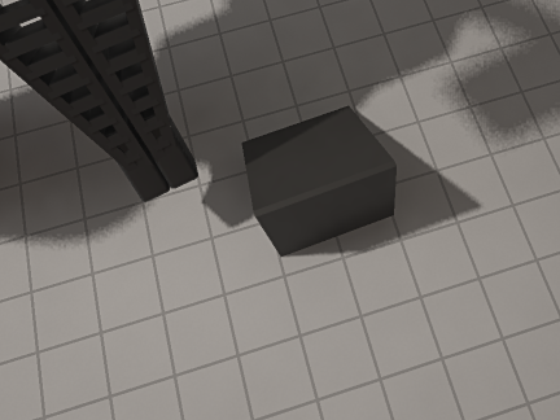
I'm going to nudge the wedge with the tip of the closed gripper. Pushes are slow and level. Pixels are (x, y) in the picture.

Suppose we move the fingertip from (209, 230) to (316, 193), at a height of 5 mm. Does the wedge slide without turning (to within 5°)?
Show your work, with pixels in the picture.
In the picture, it goes mostly right.
The center of mass is at (318, 179). Projected to the push's height, it's at (321, 190).
The push's line passes through the center of mass.
Pushing right, through the center of mass, slides it with almost no turn.
Answer: Yes
